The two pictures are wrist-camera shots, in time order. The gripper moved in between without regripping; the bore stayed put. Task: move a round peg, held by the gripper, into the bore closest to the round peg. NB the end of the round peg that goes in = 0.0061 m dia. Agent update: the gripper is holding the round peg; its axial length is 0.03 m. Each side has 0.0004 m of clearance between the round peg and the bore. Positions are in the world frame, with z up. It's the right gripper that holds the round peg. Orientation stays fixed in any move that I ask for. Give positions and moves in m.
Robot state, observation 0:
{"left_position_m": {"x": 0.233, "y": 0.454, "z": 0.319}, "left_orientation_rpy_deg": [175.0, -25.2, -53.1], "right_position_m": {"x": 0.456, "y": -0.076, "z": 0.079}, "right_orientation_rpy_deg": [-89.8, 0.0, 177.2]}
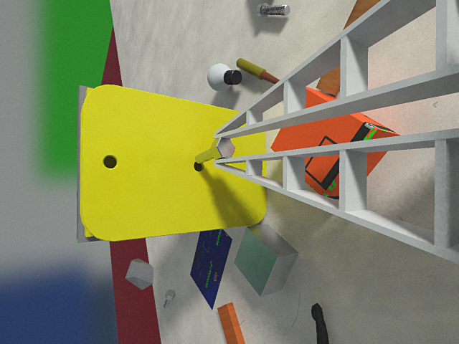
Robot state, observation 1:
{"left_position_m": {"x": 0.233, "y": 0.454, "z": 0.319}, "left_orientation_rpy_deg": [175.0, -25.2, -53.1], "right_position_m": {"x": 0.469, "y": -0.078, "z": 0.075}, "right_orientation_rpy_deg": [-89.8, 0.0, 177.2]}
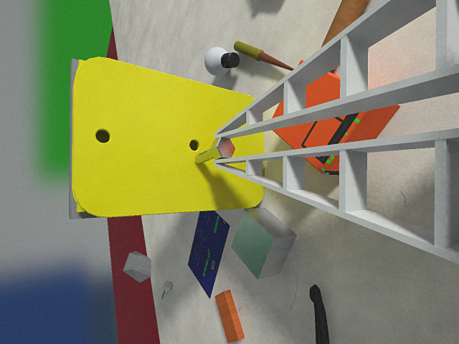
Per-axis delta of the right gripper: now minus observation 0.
{"x": 0.013, "y": -0.002, "z": -0.004}

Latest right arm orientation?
[-89.8, 0.0, 177.2]

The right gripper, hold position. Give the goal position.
{"x": 0.469, "y": -0.078, "z": 0.075}
